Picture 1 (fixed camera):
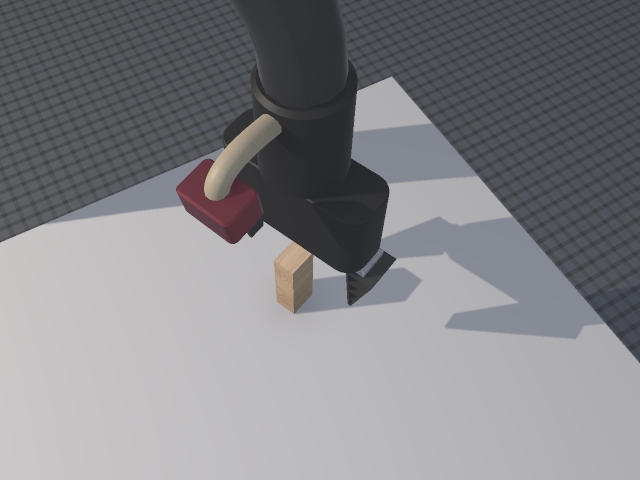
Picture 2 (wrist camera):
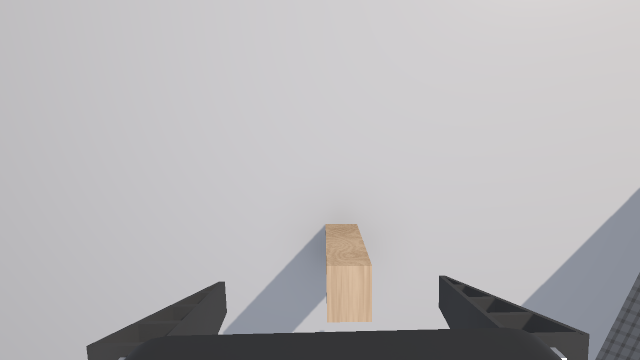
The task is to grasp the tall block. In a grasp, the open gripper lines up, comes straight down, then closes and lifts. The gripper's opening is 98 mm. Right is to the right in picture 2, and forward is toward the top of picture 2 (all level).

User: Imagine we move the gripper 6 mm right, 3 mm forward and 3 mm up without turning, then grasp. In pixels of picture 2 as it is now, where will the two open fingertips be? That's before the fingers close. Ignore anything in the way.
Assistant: [237, 295] and [455, 289]

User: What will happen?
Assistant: It's held firmly, and lifts cleanly.

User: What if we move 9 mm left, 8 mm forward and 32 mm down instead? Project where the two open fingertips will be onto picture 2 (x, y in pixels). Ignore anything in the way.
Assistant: [224, 257] and [404, 252]

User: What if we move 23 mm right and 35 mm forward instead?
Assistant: [275, 223] and [494, 217]

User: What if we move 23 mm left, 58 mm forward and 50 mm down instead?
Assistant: [206, 162] and [376, 157]

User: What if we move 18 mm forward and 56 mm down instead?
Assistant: [249, 227] and [411, 222]

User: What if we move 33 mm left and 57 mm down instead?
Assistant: [197, 255] and [356, 250]

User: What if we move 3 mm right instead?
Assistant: [232, 297] and [445, 291]

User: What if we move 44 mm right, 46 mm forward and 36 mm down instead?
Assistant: [321, 187] and [502, 181]

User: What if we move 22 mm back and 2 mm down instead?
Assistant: [228, 338] and [435, 333]
